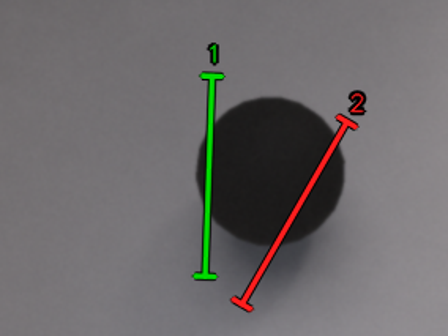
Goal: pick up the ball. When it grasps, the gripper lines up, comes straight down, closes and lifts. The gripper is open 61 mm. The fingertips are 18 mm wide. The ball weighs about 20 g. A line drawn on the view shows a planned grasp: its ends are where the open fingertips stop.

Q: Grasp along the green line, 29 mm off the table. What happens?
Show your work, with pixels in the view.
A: Open fingertips: (212, 76) and (205, 276)
Way in: clear.
The fingers overlap it by 10 mm from their tips.
They meet a corner or a slope.
That's too steep for friction to hold.
Answer: It slips out of the fingers as they lift.
